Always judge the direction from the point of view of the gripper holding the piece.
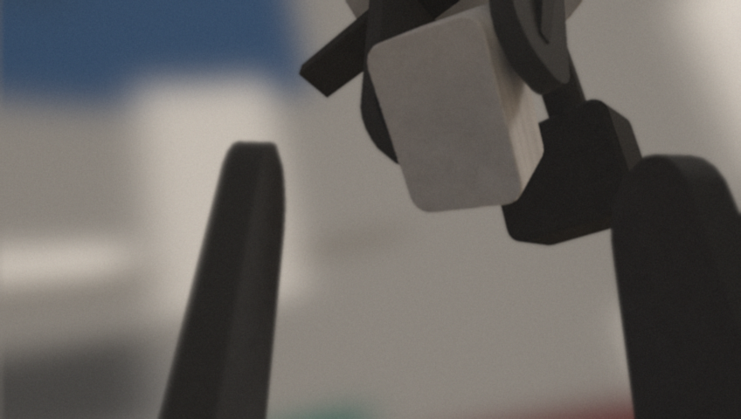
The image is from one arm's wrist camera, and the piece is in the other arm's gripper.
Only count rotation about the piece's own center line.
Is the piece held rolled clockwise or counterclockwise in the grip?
Counterclockwise
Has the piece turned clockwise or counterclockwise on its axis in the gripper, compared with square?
Counterclockwise
